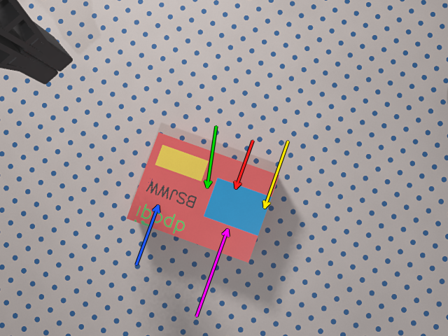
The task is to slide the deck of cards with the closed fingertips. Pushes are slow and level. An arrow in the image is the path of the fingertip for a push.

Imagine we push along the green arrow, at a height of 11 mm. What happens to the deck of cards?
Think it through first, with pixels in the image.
The push goes from [216, 126] to [207, 187].
In the image, it goes mostly down.
The center of mass is at [205, 196].
The push's line passes through the center of mass.
Pushing down, through the center of mass, slides it with almost no turn.
Answer: It slides along with almost no turn.
